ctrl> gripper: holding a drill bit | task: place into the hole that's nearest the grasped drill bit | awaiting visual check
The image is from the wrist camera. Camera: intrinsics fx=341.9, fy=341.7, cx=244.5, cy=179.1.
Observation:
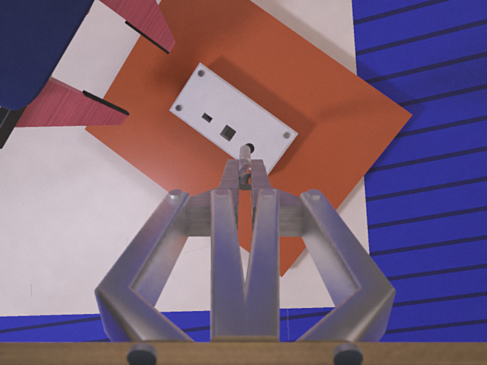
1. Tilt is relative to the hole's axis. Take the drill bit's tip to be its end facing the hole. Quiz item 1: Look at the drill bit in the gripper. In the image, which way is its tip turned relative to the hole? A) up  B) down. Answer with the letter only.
A
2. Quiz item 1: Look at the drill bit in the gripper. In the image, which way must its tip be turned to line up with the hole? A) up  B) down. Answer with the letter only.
B
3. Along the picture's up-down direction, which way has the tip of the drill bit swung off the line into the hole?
Upward
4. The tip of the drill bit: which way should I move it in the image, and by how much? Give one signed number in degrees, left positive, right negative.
-8°
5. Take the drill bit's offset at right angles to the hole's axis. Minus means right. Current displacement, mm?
-3 mm
